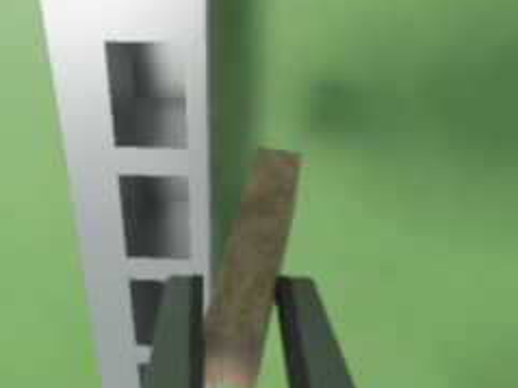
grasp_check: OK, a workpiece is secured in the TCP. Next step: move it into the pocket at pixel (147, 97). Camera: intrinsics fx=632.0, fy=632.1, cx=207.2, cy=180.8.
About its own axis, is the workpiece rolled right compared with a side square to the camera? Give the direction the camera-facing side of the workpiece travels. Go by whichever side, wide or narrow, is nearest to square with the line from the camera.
No

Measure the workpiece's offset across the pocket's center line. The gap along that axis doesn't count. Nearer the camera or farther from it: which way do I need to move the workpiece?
Nearer the camera.

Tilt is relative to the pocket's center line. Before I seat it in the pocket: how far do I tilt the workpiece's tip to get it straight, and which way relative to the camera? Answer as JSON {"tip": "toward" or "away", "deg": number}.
{"tip": "away", "deg": 12}

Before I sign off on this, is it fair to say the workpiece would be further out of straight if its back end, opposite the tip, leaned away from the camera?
Yes
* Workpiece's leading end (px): (276, 180)
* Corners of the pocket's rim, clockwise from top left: (103, 40), (184, 41), (187, 149), (114, 147)
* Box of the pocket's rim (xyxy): [103, 40, 187, 149]
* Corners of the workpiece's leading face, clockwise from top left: (256, 145), (302, 153), (294, 211), (253, 204)
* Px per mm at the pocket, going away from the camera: 4.0
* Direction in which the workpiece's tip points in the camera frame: [0.25, -0.68, 0.69]
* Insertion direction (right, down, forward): [0.08, -0.55, 0.83]
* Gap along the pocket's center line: 4.3 mm
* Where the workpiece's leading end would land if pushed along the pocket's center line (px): (276, 170)
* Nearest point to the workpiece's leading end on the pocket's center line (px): (144, 106)
